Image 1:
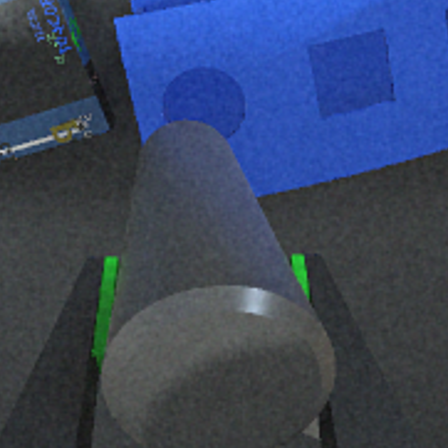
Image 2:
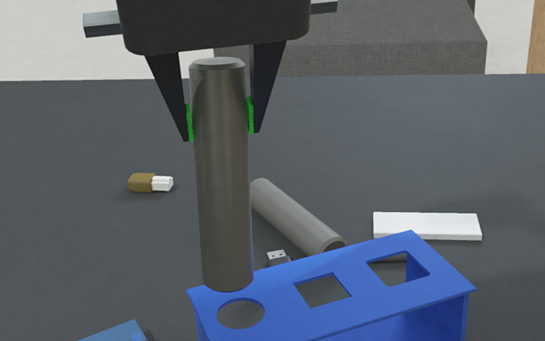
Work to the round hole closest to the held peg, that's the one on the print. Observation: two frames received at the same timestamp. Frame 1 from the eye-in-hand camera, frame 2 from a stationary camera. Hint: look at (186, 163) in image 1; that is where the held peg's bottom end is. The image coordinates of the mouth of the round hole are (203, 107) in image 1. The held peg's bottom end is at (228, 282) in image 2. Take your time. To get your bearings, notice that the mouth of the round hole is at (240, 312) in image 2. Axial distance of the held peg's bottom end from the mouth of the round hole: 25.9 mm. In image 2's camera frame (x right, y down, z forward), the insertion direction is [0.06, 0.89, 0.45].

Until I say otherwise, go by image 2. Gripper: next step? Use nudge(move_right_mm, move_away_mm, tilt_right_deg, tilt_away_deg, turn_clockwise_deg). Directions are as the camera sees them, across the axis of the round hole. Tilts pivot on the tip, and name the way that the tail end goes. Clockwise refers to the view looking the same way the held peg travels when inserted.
nudge(4.4, 8.2, -3, -9, 0)

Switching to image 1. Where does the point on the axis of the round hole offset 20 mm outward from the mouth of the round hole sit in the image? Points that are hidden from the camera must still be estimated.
(204, 128)

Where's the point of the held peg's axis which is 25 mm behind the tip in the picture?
(189, 189)

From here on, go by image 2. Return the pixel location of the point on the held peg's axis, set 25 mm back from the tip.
(225, 234)

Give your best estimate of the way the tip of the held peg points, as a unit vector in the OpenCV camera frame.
[0.03, 0.95, 0.31]

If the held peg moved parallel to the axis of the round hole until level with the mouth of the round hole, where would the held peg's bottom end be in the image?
(233, 324)

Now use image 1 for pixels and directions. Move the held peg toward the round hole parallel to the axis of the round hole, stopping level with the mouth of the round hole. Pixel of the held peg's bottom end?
(187, 132)
